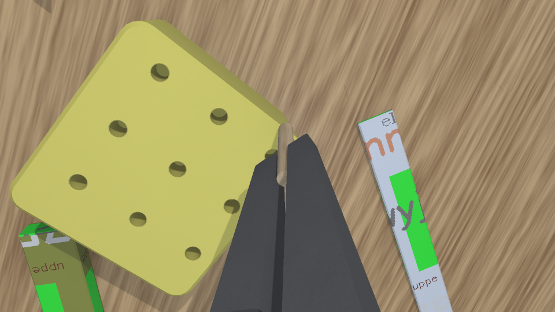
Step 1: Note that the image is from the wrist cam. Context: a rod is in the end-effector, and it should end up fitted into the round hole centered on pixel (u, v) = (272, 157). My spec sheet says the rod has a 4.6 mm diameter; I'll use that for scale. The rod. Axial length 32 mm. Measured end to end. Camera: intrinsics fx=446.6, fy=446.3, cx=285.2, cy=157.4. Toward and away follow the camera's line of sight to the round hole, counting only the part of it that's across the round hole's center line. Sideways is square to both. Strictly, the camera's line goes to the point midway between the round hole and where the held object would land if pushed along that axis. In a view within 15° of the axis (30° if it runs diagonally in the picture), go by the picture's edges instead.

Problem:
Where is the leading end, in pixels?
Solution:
(285, 129)
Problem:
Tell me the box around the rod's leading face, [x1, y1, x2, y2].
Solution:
[278, 122, 293, 136]
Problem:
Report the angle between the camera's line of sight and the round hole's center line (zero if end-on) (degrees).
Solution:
18.8 degrees
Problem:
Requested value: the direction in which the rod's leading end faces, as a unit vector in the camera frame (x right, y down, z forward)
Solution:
[0.00, -0.45, 0.89]
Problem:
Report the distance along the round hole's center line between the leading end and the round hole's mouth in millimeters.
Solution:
2 mm
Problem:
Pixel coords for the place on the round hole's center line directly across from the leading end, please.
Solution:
(273, 158)
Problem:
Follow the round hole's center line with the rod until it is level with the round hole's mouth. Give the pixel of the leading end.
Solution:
(285, 128)
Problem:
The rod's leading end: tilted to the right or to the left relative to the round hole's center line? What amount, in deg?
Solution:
right, 10.1 degrees
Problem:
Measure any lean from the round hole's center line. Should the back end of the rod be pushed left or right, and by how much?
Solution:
Right, 10.1°
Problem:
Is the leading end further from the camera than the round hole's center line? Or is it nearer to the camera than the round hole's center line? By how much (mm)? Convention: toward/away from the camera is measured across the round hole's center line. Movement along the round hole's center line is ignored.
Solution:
nearer, 7 mm
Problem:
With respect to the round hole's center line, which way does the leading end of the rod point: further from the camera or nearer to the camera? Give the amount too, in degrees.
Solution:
nearer, 5.5 degrees
